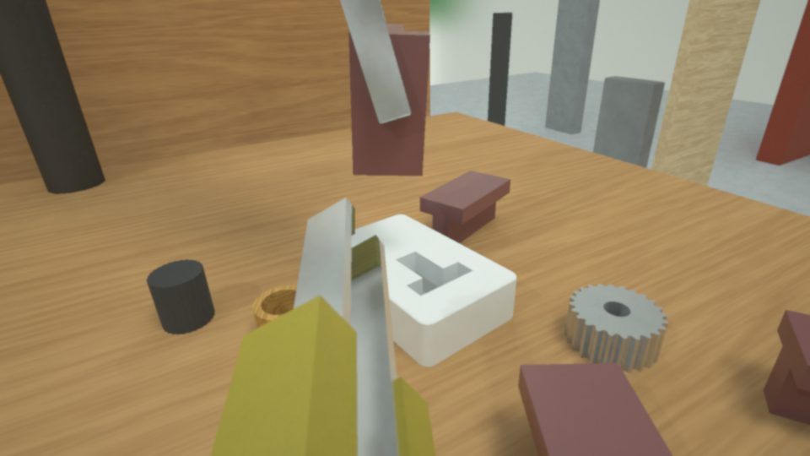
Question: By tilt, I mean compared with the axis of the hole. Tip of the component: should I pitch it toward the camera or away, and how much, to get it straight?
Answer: Toward, 5°
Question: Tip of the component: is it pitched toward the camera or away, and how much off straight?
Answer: Away, 5°
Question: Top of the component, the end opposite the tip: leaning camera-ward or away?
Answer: Camera-ward
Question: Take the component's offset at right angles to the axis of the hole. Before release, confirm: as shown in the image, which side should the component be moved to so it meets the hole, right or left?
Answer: Right
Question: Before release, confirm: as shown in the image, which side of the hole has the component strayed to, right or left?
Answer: Left
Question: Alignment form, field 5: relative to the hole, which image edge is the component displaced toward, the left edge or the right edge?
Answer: Left edge
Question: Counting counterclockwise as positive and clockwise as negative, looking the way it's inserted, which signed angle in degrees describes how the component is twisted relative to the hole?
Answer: -35°
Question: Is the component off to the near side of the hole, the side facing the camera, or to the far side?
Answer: far
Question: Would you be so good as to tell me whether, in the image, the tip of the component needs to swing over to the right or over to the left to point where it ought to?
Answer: It needs to swing 4° over to the right.
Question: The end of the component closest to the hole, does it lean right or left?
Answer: It leans left.
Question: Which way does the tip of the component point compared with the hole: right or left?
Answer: Left
